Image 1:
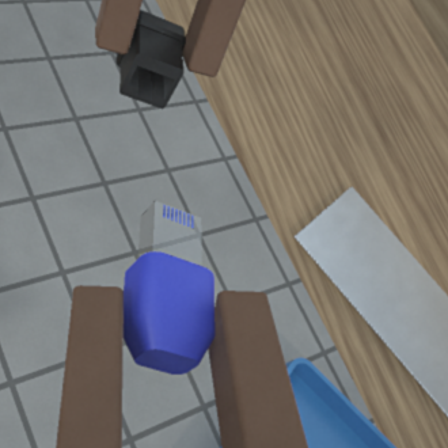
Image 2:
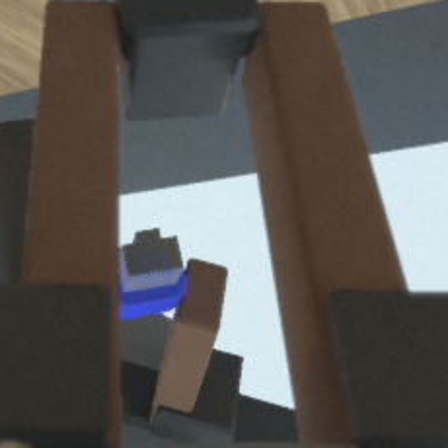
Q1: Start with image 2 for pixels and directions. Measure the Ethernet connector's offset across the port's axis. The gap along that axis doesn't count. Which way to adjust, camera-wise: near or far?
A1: Far.
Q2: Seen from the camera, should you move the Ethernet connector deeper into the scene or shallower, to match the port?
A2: Deeper
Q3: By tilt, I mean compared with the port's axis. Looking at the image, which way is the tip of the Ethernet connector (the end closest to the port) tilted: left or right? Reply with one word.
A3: right
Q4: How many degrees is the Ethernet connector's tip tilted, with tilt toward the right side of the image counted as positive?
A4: 2°
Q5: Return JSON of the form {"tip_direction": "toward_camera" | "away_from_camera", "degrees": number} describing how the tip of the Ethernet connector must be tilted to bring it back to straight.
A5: {"tip_direction": "away_from_camera", "degrees": 8}
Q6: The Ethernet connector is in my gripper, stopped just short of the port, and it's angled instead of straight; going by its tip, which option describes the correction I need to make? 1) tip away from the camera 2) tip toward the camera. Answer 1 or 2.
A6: 1
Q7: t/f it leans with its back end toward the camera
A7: false
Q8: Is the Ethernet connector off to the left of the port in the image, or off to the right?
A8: It's off to the right.
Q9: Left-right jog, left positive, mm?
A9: 3 mm
